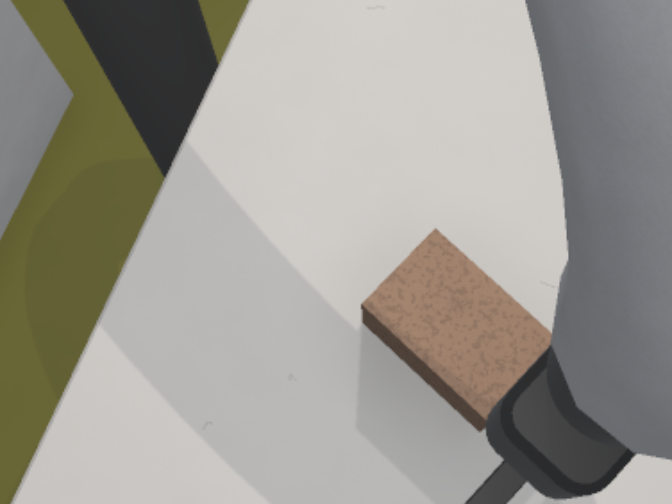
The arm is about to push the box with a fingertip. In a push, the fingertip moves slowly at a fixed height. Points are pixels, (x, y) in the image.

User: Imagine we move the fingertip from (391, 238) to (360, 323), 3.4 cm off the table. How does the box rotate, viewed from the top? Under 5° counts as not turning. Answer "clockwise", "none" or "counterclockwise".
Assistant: counterclockwise

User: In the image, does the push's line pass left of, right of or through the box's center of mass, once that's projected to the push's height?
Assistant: Left of it

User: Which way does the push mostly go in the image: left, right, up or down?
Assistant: down
